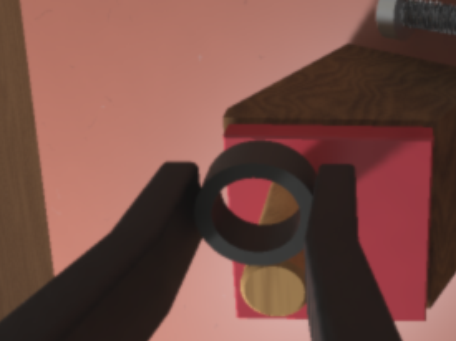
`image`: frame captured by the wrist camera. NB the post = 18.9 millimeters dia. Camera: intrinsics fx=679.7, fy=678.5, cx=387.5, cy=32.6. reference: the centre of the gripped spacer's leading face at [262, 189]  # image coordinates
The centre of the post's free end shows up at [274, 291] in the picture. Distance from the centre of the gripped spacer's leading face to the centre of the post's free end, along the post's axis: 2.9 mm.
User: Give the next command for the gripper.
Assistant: Swing the gripped spacer's rear end 2.2 degrees left, pivoting on its leading end. Move the gripped spacer 10 mm right and 31 mm to the far side. Then slide it straight on.
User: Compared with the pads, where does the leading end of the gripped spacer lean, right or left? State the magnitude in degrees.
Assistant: left, 1.9 degrees
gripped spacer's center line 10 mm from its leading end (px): [256, 214]
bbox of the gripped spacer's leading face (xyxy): [205, 139, 320, 237]
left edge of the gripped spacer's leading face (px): [205, 176]
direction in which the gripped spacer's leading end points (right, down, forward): [-0.03, -0.35, 0.94]
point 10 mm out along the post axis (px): [267, 319]
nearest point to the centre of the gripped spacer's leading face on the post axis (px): [272, 299]
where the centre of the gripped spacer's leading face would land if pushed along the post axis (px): [265, 183]
